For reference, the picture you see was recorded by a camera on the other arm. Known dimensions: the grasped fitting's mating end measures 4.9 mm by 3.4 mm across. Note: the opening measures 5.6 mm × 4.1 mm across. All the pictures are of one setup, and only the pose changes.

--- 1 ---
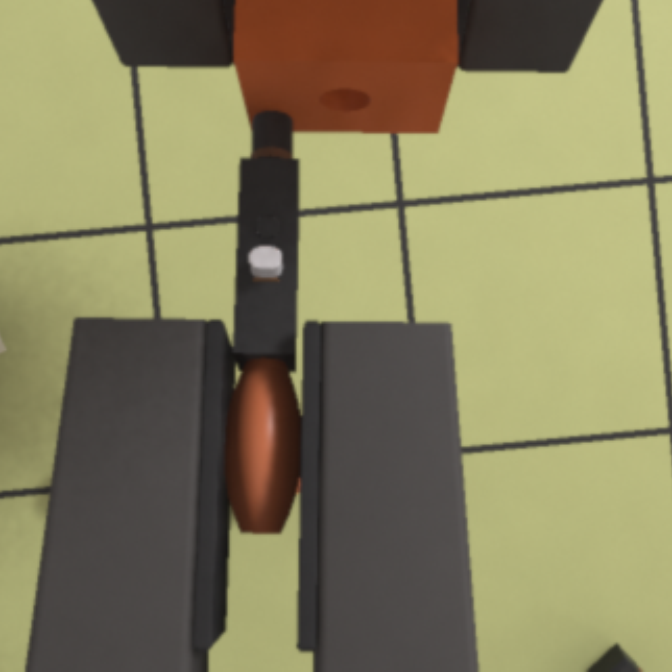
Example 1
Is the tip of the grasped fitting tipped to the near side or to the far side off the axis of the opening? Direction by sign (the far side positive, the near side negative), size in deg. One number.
2.6
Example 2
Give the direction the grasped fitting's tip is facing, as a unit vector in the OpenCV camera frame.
[0.01, -0.96, 0.29]

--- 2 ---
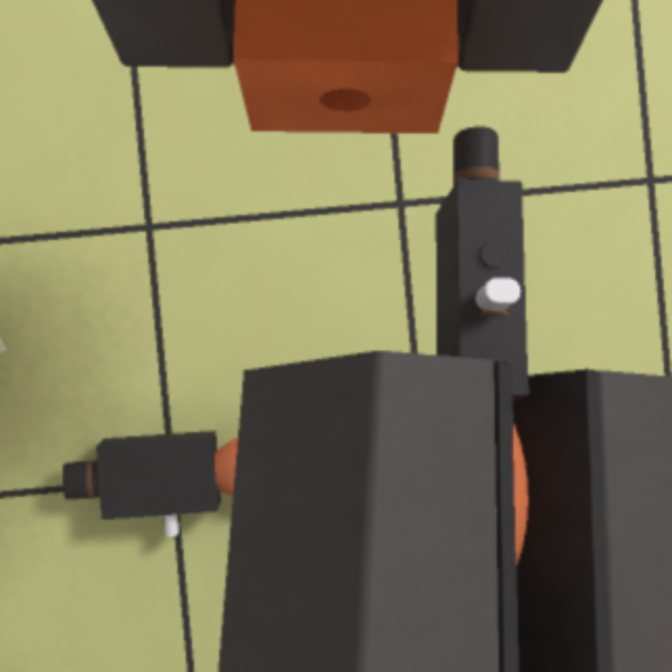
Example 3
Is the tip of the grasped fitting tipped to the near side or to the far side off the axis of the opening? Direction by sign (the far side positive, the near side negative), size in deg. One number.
2.0
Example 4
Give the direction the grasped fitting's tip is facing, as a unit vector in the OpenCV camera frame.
[0.01, -0.96, 0.28]

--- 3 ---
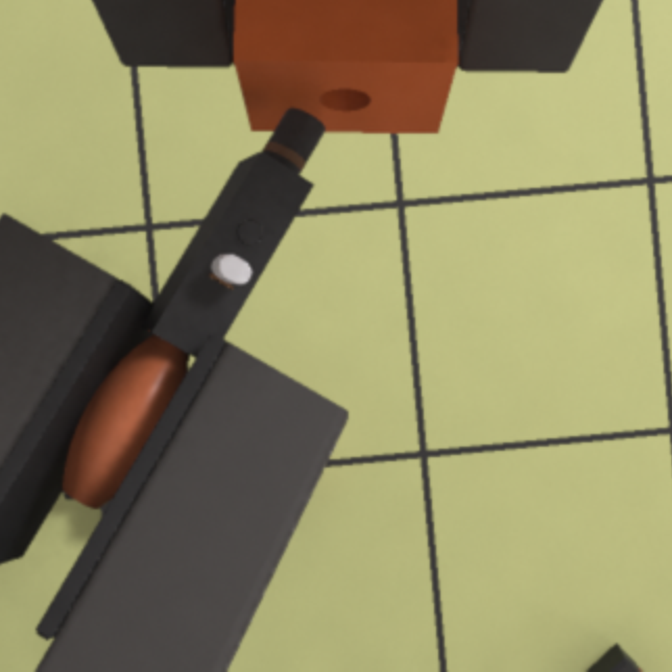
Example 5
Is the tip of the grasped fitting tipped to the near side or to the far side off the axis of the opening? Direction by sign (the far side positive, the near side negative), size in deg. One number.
-2.4
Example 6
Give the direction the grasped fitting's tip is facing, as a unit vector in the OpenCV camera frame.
[0.49, -0.85, 0.20]

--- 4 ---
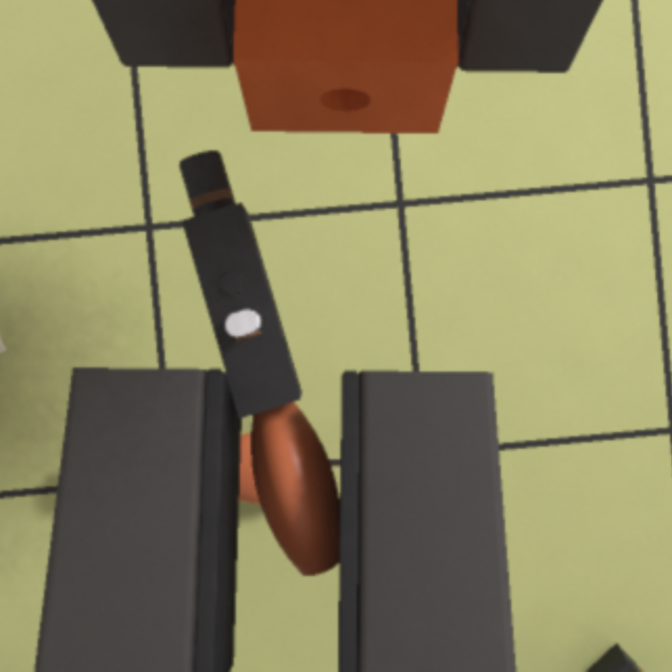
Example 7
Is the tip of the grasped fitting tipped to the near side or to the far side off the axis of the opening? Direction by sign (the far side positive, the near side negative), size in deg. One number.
-6.8
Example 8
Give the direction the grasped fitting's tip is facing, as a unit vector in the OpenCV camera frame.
[-0.29, -0.95, 0.10]

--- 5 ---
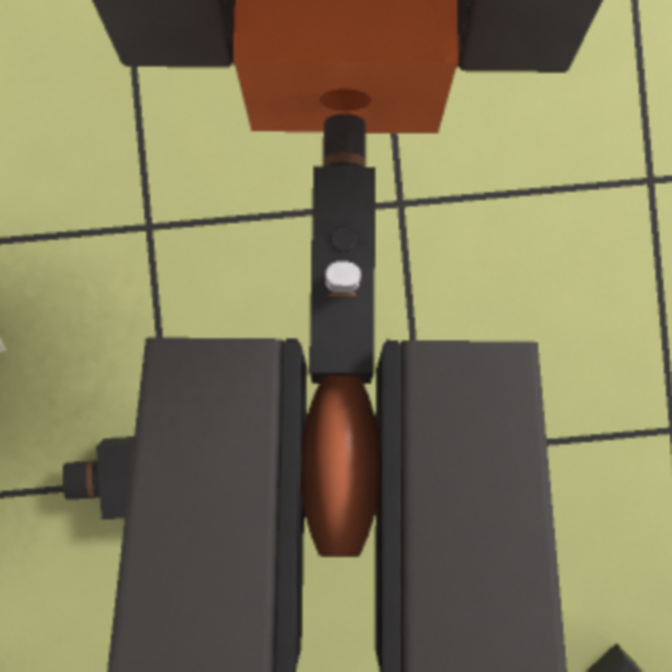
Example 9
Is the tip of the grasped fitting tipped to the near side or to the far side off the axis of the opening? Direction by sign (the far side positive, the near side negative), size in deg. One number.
0.0
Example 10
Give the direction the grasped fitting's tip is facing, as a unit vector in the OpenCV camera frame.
[0.01, -0.97, 0.25]

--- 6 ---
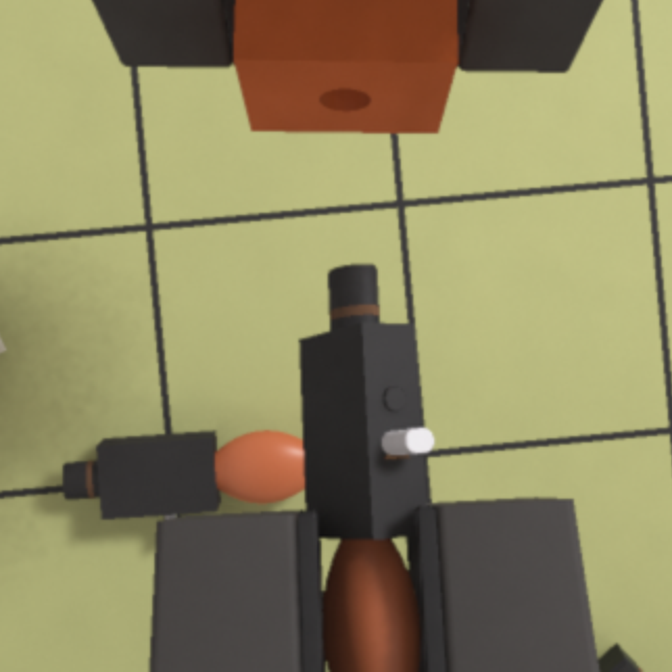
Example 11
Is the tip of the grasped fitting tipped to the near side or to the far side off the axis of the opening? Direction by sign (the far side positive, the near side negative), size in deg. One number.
-0.1
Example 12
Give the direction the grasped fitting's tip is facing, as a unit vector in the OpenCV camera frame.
[-0.05, -0.97, 0.25]

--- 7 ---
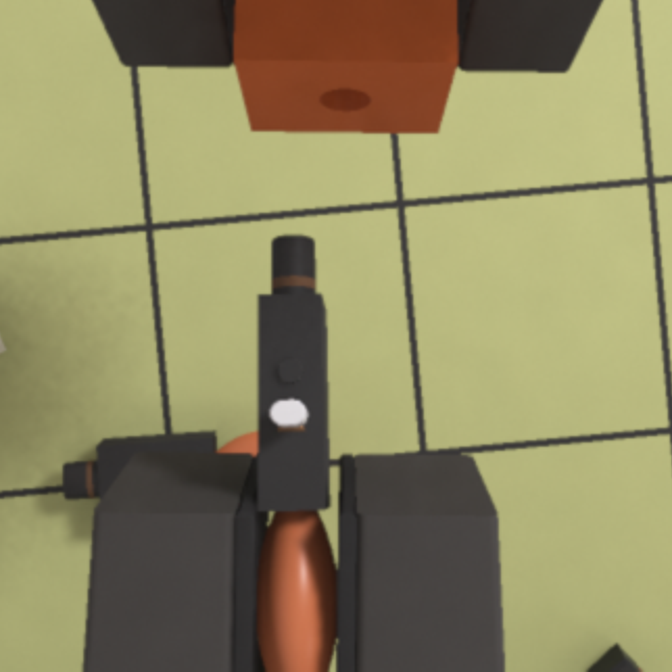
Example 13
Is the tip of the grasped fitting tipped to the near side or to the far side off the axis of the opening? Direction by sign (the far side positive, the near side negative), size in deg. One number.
-0.1
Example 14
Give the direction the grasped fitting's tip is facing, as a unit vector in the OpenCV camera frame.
[-0.03, -0.97, 0.24]

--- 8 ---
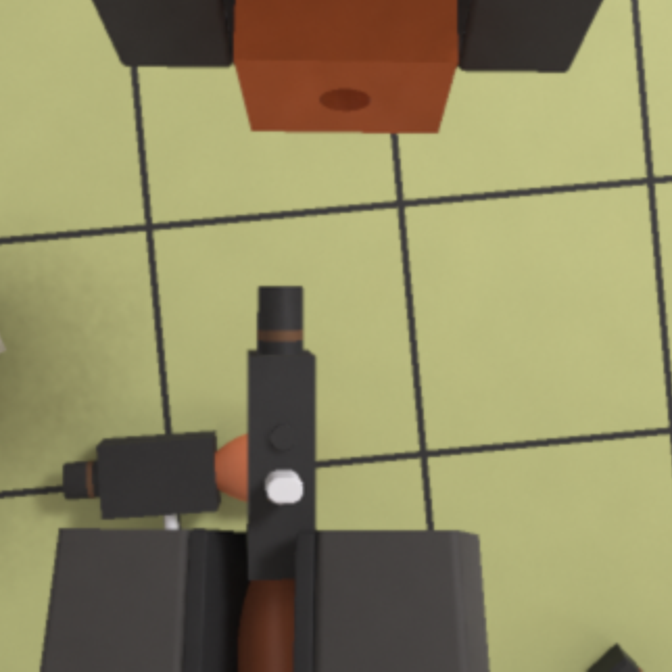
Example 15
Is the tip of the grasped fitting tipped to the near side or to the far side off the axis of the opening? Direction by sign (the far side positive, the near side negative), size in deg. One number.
-9.4
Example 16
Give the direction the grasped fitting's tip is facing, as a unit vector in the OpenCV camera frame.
[0.00, -1.00, 0.09]
